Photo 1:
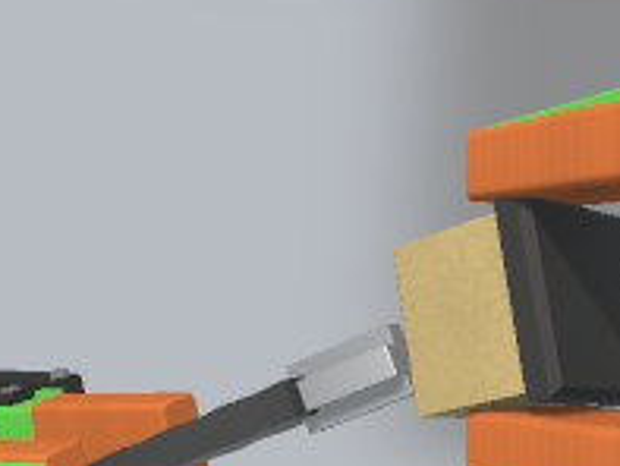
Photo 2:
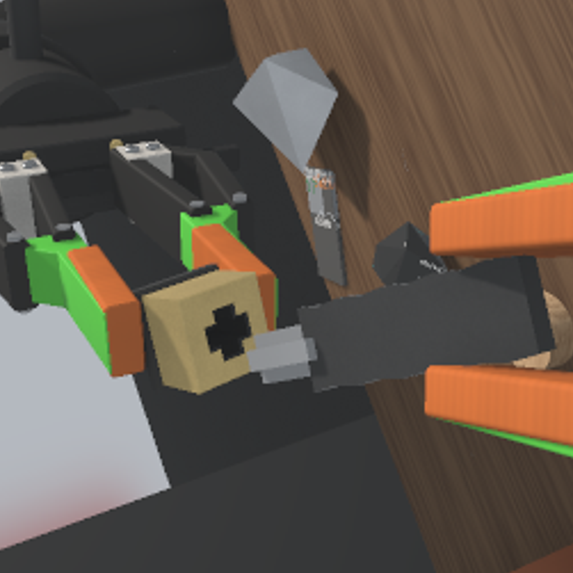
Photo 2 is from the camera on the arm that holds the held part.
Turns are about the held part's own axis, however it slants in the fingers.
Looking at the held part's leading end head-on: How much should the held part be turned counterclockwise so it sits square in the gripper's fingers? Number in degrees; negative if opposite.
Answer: +7
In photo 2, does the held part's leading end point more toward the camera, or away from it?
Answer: Away
